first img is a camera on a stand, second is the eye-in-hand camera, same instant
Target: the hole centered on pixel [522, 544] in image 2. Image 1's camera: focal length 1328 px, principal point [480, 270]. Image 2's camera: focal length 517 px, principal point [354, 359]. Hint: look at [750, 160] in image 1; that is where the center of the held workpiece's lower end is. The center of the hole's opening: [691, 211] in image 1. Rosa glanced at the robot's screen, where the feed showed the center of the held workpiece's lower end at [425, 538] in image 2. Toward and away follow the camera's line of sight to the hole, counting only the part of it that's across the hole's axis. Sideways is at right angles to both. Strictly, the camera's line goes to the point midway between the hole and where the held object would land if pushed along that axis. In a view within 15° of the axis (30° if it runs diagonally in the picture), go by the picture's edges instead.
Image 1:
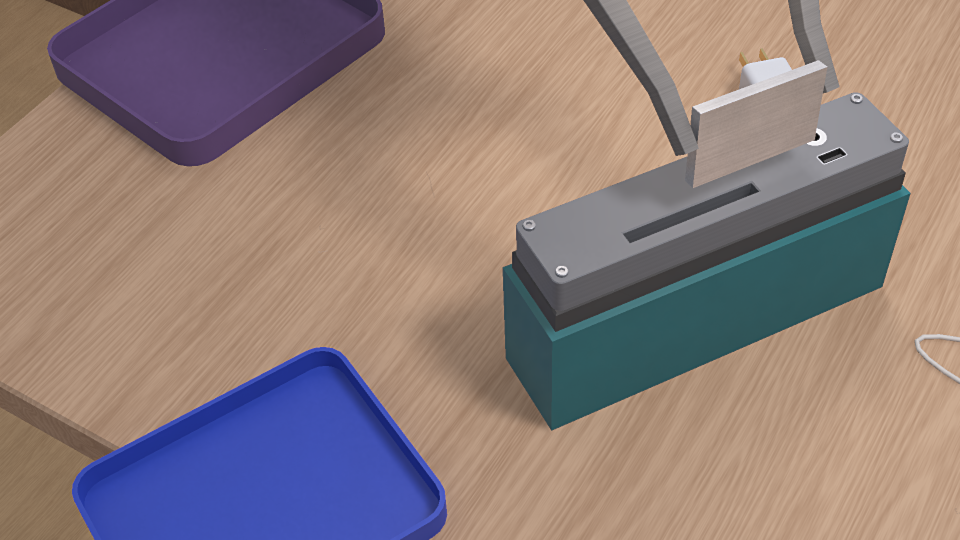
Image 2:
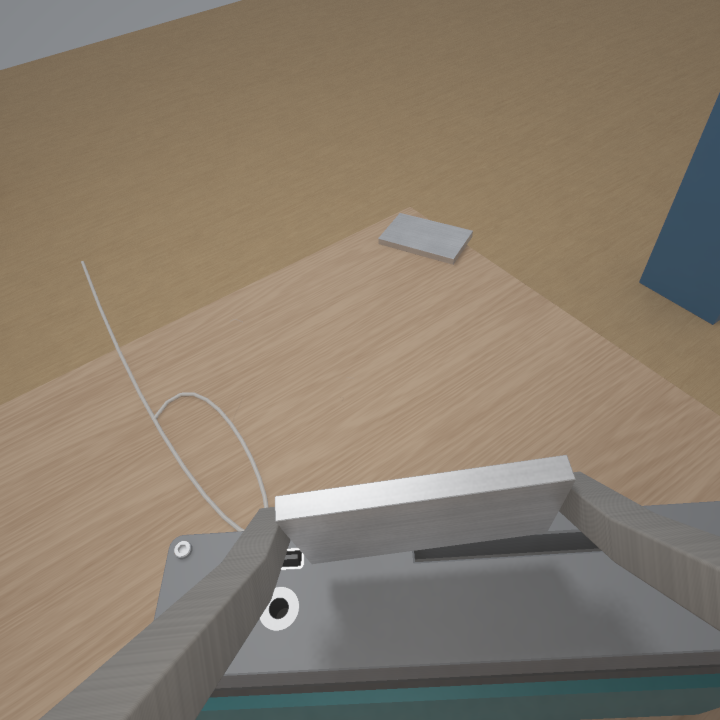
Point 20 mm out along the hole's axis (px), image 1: [695, 180]
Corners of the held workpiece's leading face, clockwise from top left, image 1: [684, 181], [806, 133], [814, 140], [692, 188]
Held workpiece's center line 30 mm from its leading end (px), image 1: [758, 105]
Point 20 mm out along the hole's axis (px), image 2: [533, 517]
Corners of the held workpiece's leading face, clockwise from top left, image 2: [311, 543], [540, 512], [546, 533], [311, 564]
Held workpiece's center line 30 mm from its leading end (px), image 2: [422, 503]
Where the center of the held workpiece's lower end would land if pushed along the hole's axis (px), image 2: [425, 558]
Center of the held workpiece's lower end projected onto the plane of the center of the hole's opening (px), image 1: [746, 185]

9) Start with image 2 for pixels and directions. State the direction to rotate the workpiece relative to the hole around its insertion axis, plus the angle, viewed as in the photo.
clockwise, 3°

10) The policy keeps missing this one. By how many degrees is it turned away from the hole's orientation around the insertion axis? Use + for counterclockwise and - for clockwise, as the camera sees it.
3°

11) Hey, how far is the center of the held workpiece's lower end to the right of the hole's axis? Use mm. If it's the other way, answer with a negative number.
-27

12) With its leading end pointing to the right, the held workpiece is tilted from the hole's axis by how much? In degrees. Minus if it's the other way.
+1

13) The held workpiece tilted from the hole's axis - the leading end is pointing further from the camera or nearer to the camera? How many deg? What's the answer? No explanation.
Further, 7 degrees

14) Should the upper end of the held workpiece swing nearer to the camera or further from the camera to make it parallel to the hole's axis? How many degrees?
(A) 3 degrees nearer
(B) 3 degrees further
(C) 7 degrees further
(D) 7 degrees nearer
C

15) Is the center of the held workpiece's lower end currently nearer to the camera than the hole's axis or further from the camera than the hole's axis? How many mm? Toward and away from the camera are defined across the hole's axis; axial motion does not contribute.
Nearer, 14 mm

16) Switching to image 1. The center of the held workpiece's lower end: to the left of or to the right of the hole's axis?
Right
